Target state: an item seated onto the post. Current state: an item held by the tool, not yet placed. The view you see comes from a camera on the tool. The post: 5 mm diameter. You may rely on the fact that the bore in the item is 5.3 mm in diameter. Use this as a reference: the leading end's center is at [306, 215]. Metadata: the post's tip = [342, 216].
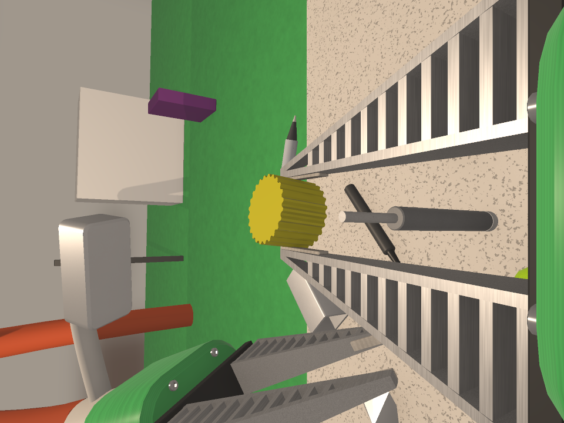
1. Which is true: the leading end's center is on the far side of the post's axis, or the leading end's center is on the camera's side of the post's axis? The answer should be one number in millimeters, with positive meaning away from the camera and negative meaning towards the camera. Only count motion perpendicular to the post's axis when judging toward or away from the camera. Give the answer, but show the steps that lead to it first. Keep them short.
Leading end at [306, 215], post at [342, 216]
Gap along the axis ≈ 17.5 mm
Pushed straight on, it lands at [337, 216]
Its miss has a component of 4.9 px away from the camera
Scale that way ≈ 1.44 px/mm
Offset = 4.9 / 1.44 = 3.4 mm
Answer: 3.4
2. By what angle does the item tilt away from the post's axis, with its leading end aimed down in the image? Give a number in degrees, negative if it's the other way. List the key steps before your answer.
Leading end at [306, 215]
20 mm back along its center line: [266, 209]
If it were straight, that would be at [265, 214]
The difference has a component of 5.1 px up in the image
At about 2.47 px/mm, that's 5.1 / 2.47 = 2.1 mm
Its back end leans asin(2.1 / 20) = 6° that way, so its leading end points down in the image
Answer: 6
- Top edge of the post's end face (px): [342, 211]
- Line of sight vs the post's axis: 49 degrees
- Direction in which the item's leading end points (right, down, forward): [0.84, 0.13, 0.52]
